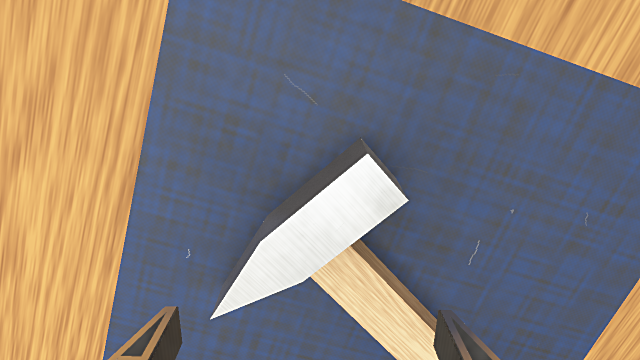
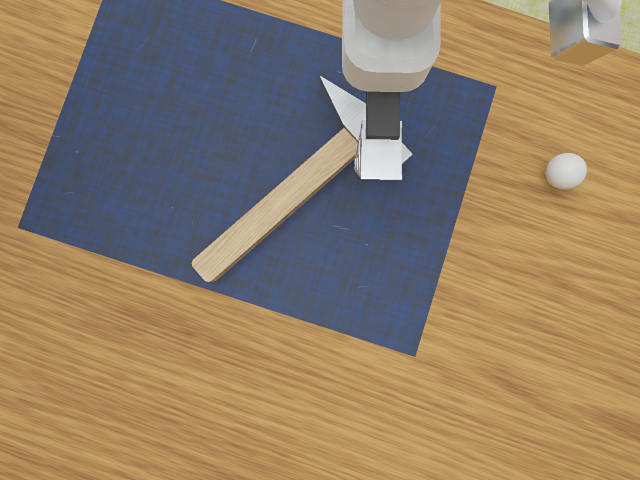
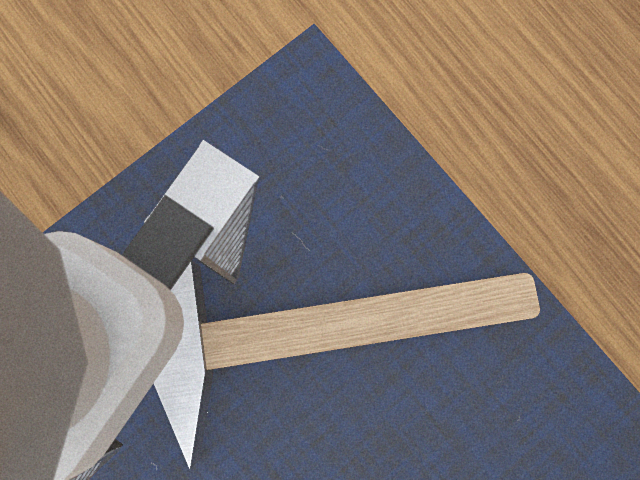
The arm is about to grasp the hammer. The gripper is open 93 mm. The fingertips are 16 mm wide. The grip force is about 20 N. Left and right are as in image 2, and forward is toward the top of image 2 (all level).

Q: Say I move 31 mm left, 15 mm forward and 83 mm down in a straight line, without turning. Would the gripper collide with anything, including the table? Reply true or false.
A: true
